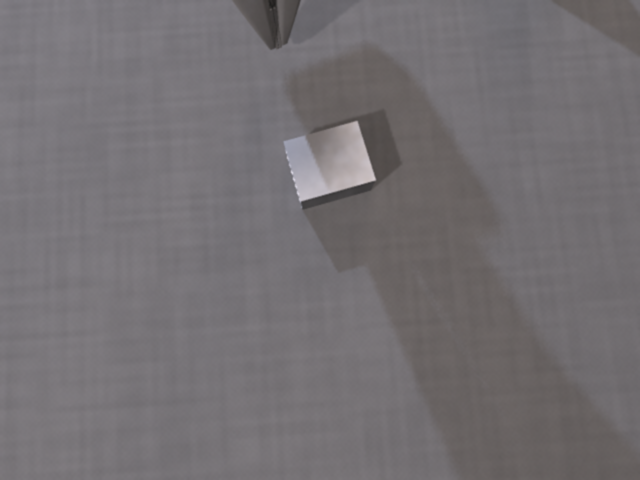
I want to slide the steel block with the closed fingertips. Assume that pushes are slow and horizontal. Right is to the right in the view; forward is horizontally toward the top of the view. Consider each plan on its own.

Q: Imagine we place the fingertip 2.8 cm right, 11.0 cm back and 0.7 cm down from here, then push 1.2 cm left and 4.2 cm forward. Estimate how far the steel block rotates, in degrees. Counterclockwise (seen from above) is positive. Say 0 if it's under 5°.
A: -13

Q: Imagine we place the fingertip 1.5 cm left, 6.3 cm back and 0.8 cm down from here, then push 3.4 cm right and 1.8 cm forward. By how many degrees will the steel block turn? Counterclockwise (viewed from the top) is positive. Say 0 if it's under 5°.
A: -33
